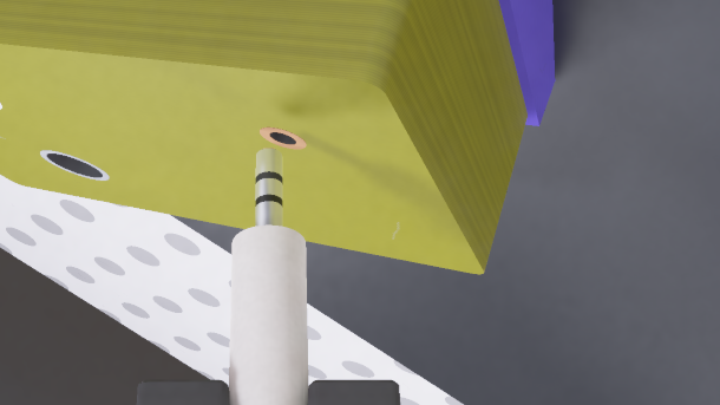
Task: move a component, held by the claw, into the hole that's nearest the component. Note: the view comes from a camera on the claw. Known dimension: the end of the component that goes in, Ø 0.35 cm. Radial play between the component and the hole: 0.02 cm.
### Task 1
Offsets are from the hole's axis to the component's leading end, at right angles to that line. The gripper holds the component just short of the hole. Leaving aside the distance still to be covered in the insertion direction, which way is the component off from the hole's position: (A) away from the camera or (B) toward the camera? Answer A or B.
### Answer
B

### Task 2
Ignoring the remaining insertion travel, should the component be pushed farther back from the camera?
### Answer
Yes.

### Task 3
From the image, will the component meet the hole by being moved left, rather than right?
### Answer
No

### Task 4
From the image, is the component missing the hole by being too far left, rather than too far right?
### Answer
Yes

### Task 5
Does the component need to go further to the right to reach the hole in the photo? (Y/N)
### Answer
Y

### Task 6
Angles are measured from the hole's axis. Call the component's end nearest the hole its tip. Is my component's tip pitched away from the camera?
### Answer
Yes.

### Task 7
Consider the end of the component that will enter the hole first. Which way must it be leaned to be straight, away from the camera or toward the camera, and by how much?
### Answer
Toward the camera, 19.6°

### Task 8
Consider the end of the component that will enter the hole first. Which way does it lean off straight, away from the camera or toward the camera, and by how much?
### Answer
Away from the camera, 19.6°

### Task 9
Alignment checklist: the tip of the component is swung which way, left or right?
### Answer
left

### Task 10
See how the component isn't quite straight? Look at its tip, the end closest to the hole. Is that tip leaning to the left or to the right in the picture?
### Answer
Left
